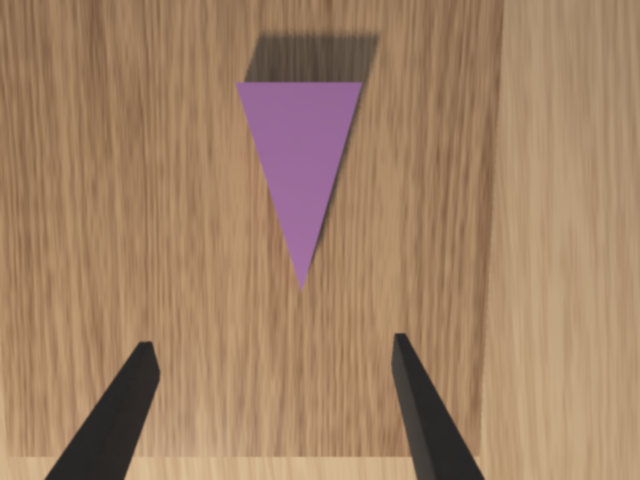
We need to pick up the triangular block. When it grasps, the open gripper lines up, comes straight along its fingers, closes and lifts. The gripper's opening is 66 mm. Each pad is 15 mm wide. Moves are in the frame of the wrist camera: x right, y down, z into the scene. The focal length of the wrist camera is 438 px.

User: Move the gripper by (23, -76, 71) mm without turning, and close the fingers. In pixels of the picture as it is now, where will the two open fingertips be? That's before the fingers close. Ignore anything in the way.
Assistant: (268, 142) and (417, 139)

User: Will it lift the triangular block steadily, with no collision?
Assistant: No.

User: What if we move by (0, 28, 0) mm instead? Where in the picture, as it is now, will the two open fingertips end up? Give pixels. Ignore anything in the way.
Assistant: (156, 458) and (392, 449)

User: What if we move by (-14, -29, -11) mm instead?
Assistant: (87, 255) and (346, 248)

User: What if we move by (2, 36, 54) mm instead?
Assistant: (211, 411) and (375, 405)
